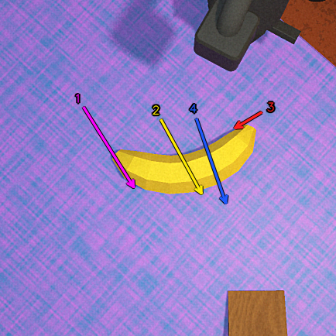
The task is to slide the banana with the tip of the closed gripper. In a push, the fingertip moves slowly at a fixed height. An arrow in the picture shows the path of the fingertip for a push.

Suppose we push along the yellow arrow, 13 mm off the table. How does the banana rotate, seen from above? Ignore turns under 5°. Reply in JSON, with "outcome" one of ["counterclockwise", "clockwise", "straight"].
{"outcome": "counterclockwise"}
